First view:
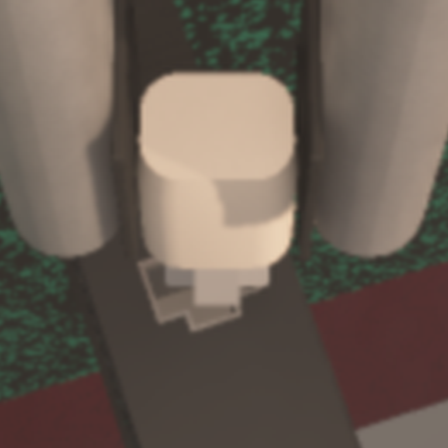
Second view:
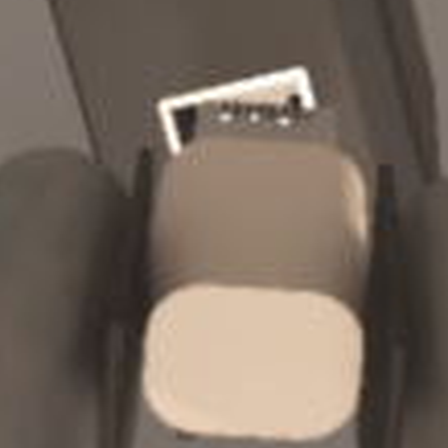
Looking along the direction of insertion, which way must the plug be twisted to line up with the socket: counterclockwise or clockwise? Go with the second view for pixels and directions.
counterclockwise
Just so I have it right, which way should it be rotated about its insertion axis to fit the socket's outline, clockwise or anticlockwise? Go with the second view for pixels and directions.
Anticlockwise
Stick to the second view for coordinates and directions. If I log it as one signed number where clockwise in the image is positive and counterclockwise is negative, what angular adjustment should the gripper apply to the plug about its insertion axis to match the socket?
-18.7°
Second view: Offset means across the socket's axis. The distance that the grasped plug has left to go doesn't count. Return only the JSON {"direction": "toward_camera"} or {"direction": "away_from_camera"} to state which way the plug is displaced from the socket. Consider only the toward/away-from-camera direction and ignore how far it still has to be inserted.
{"direction": "toward_camera"}
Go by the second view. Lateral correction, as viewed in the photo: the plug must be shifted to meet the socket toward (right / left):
Left
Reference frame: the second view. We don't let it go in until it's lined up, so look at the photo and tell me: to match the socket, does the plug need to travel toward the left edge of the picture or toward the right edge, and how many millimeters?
Toward the left edge, 2.0 mm
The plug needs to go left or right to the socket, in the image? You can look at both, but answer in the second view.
Left
